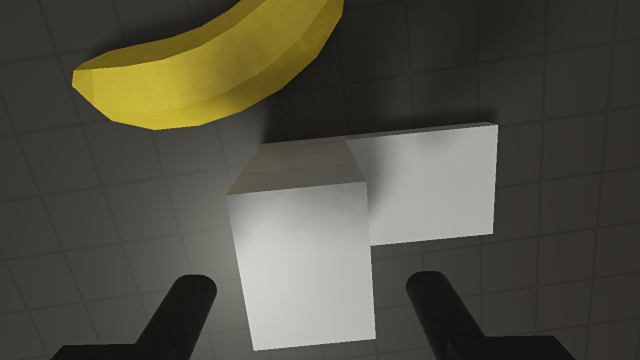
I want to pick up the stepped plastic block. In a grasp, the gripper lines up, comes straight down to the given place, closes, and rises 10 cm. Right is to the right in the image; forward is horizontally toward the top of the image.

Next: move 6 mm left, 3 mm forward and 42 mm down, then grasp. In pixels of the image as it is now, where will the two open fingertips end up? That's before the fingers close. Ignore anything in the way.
[228, 221] and [366, 220]

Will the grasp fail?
No.
